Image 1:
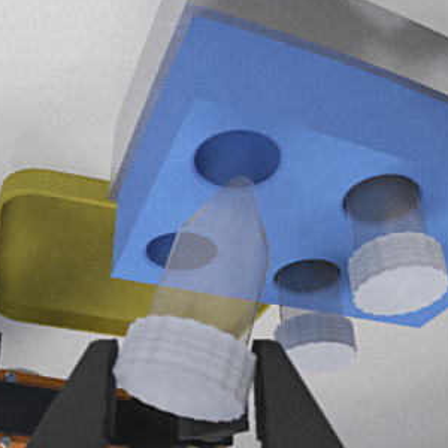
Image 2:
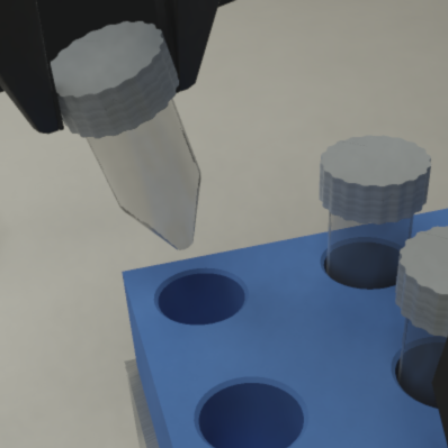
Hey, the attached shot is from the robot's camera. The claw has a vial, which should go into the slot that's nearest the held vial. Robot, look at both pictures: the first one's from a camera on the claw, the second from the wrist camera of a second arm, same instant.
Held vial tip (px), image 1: [242, 183]
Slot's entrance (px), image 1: [237, 163]
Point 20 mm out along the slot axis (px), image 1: [241, 221]
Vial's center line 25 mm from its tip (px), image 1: [218, 264]
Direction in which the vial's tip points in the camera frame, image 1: [0.27, -0.82, 0.50]
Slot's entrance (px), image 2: [201, 295]
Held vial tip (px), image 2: [183, 242]
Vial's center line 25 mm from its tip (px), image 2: [152, 172]
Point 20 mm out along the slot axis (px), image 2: [195, 234]
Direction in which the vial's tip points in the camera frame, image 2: [0.30, 0.62, 0.72]
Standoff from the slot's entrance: 13.6 mm
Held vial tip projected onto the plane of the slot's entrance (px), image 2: [187, 282]
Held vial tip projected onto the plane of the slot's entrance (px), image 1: [239, 145]

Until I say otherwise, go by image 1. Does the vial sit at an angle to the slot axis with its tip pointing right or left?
Right

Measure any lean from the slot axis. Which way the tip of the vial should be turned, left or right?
It should be turned to the left.

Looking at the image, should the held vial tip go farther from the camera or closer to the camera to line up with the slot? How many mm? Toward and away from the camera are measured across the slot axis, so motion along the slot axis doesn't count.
7.4 mm farther

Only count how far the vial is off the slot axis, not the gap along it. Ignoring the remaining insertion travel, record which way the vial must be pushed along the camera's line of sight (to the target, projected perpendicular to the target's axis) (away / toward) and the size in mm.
Away, 7.4 mm
